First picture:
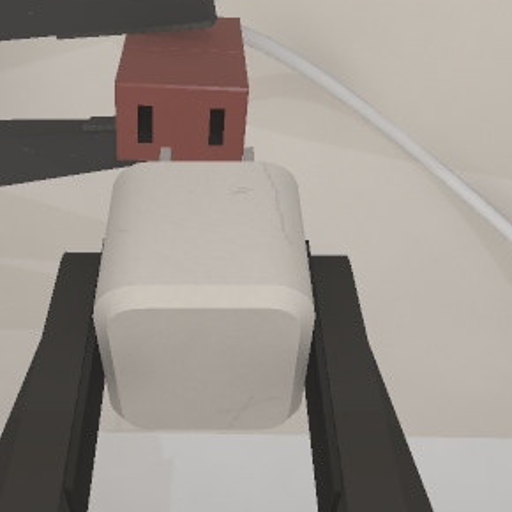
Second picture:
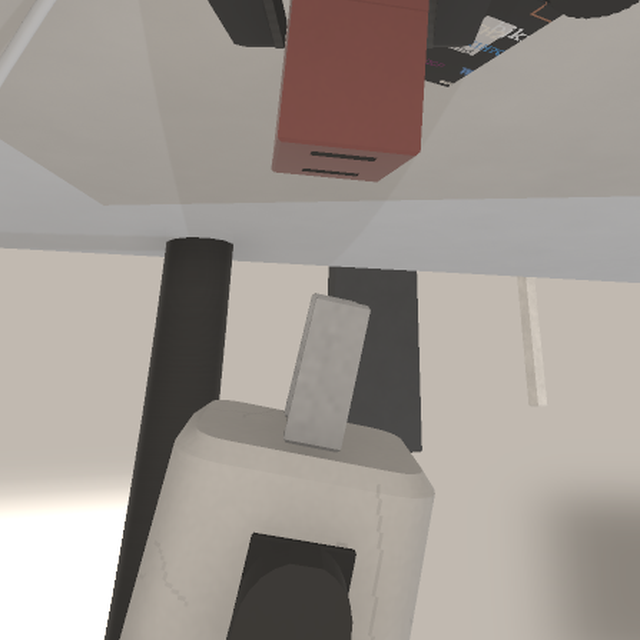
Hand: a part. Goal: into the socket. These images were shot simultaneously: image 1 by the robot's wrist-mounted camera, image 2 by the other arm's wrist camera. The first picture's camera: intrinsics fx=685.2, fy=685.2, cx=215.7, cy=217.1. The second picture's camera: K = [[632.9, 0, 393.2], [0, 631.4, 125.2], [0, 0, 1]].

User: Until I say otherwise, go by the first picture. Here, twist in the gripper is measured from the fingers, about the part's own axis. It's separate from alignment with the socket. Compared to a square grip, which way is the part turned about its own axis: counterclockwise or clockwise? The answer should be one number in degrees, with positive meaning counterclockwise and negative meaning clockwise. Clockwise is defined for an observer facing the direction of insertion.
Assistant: 1
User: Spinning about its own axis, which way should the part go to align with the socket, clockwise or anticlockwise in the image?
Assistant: It should go clockwise.
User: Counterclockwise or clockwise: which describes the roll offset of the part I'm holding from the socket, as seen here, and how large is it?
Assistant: Counterclockwise, 3°.
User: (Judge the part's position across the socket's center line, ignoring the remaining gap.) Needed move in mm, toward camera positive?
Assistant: -2.3 mm
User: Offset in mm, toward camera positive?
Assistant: 2.3 mm
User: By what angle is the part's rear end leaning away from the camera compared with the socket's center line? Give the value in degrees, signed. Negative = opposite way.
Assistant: 8
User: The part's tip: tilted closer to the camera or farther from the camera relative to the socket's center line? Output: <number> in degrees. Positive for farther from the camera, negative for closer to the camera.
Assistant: -8
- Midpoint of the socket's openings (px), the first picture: (180, 126)
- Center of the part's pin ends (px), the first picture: (207, 161)
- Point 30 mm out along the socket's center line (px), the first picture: (175, 225)
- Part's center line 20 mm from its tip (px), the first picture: (206, 254)
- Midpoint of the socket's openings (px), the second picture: (336, 165)
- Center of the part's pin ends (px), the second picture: (339, 298)
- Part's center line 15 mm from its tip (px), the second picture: (310, 427)
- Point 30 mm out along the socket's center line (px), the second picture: (313, 429)
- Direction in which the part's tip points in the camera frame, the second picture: [0.21, -0.94, 0.26]
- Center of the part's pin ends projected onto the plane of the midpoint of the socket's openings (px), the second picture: (350, 172)
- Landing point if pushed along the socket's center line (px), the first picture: (206, 115)
